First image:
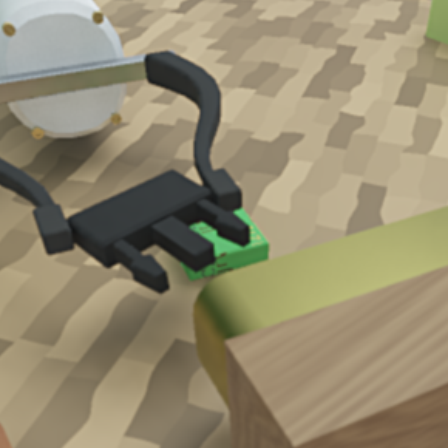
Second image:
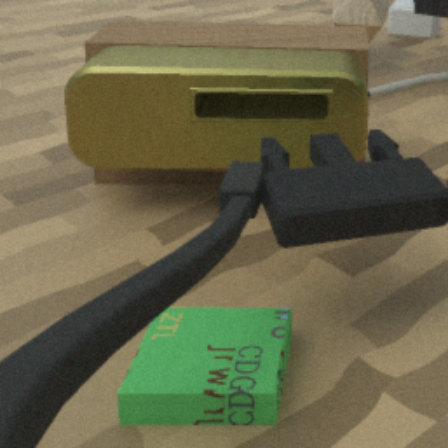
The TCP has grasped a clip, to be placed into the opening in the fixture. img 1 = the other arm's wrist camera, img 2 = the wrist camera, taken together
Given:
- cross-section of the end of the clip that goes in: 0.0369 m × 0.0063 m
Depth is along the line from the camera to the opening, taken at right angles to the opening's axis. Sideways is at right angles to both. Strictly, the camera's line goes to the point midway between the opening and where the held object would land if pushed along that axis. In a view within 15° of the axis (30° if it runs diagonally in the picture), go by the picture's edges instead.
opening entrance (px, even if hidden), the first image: (301,276)
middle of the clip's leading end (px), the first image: (206,258)
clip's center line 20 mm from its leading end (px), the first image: (163,230)
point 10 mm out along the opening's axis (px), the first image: (283,255)
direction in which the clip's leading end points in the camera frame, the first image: [0.68, 0.52, -0.52]
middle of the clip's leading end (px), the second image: (322,144)
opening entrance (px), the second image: (262,106)
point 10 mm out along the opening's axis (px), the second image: (258,118)
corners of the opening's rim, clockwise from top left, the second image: (194,92), (328,94), (328,119), (194,118)
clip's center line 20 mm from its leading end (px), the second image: (343,178)
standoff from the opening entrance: 21.2 mm
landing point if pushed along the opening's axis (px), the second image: (323,115)
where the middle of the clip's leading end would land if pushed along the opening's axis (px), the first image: (238,303)
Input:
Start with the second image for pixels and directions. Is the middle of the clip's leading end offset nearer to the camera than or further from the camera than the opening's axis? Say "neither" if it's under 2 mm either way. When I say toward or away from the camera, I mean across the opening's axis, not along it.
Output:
neither
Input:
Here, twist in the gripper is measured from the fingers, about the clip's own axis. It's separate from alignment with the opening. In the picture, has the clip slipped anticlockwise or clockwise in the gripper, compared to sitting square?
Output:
clockwise
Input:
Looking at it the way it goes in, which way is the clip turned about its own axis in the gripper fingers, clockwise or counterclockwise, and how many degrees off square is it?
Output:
2.2° clockwise
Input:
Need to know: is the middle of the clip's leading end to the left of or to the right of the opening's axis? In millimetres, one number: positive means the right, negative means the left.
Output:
+18.1
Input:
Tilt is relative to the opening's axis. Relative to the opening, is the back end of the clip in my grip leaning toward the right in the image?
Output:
Yes
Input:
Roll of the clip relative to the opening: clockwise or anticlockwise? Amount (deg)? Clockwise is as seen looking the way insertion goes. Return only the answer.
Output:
1.9° clockwise
